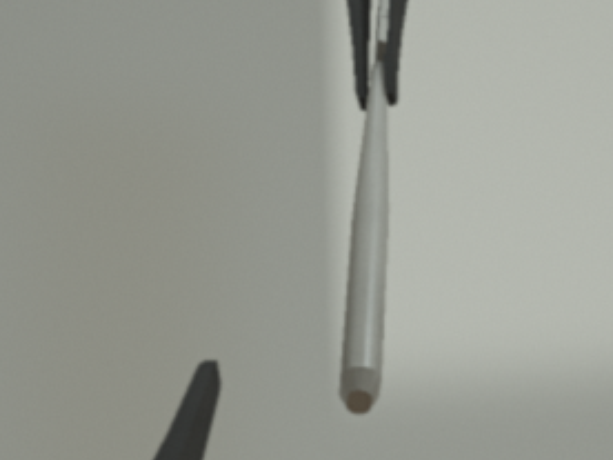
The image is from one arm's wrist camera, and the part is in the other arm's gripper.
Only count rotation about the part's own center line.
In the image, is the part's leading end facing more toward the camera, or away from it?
toward
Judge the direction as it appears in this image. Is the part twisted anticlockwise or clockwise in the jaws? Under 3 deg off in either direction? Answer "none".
clockwise
